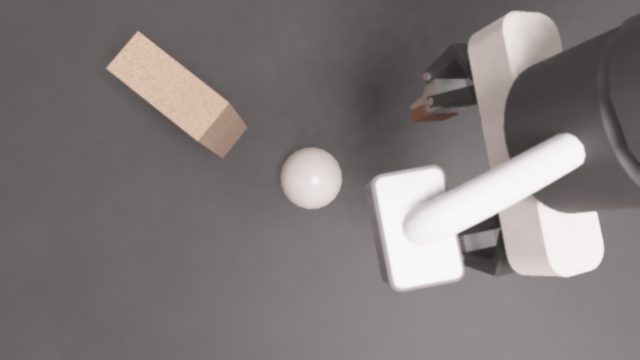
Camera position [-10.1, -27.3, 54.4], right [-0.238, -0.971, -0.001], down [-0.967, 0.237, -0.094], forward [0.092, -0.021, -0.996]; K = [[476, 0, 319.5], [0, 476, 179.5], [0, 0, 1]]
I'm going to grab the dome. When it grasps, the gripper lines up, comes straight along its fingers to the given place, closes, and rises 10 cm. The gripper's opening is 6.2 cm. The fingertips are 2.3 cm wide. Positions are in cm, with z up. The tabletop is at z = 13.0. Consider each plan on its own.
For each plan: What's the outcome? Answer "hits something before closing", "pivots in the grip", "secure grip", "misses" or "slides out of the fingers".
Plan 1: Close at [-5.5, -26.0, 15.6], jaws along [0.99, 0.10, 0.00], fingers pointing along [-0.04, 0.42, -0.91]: slides out of the fingers
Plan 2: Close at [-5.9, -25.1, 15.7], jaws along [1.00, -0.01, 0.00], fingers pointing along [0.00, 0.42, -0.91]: slides out of the fingers
